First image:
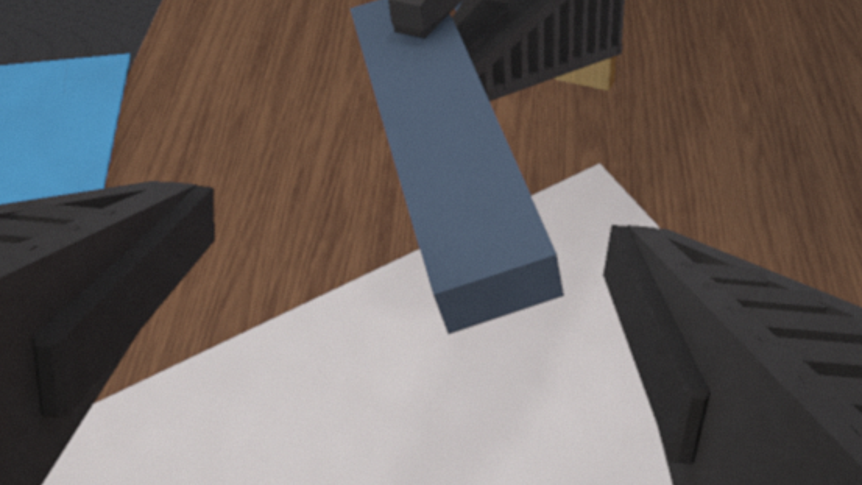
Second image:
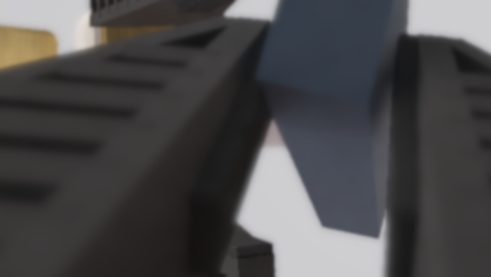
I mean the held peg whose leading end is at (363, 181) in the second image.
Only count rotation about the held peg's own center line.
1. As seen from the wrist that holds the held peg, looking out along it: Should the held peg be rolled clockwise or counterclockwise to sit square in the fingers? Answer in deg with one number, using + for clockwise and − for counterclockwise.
-8
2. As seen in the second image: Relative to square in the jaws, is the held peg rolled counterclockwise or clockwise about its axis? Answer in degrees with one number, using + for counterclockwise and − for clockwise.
-8
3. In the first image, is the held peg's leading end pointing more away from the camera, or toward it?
Toward
